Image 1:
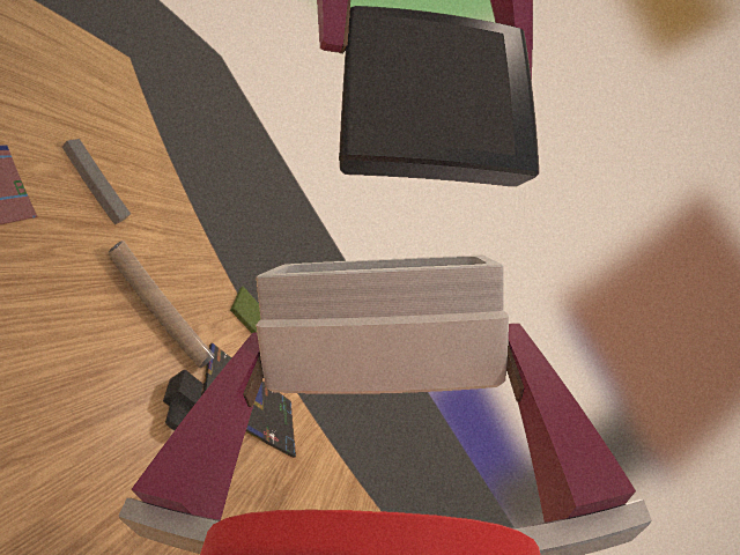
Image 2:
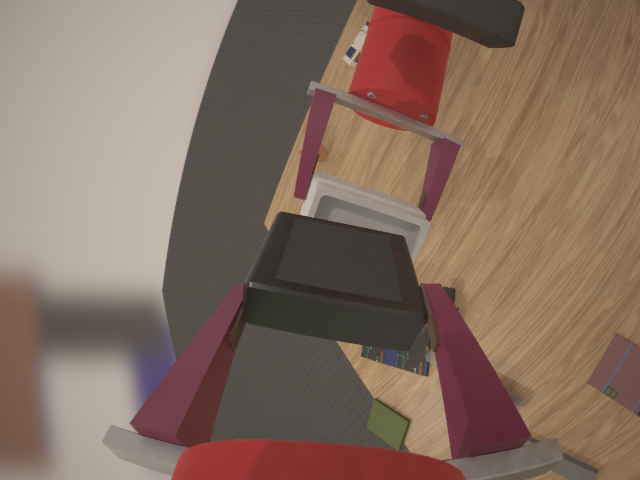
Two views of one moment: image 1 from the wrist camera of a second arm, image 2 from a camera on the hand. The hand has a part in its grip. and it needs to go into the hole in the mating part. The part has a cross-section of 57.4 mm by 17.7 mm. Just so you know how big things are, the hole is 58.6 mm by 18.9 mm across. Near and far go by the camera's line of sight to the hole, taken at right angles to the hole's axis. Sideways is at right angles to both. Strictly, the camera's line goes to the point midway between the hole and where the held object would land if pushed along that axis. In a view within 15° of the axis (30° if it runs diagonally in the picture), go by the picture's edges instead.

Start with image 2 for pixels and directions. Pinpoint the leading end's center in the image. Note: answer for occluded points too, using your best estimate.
[338, 239]
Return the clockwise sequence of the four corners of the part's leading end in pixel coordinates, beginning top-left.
[279, 212], [403, 236], [393, 265], [275, 242]
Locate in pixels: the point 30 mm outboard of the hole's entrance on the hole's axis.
[381, 251]
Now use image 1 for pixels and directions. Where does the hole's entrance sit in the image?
[379, 264]
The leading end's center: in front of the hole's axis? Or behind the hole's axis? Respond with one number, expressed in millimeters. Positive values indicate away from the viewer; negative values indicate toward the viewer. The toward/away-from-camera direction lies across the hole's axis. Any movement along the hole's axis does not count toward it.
2.9
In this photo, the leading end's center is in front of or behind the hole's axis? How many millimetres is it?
2.9 mm behind
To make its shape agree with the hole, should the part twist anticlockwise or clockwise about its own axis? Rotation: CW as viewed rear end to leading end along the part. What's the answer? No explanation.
clockwise
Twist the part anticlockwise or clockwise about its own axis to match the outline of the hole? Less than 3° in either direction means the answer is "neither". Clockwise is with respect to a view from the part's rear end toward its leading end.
clockwise
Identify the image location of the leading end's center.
[439, 173]
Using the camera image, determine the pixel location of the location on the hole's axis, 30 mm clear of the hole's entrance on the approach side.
[373, 158]
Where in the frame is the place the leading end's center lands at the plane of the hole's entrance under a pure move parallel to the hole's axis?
[444, 260]
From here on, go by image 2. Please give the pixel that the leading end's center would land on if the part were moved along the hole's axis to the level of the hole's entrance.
[334, 221]
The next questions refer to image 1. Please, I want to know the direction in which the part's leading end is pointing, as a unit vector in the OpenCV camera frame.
[-0.03, 1.00, 0.02]
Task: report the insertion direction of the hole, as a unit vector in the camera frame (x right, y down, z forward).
[0.06, 0.99, 0.16]
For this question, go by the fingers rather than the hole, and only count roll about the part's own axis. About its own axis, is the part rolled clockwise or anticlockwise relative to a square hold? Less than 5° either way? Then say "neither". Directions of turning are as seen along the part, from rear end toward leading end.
clockwise
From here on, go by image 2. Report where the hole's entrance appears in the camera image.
[369, 227]
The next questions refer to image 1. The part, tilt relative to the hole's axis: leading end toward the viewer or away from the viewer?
toward
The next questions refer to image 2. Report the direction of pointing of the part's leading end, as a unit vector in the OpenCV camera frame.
[0.08, -0.49, 0.87]
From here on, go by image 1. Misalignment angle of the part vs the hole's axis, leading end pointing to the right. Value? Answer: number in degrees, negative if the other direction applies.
-4
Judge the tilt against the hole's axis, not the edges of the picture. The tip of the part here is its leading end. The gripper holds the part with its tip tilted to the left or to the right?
The tip is tilted to the left.
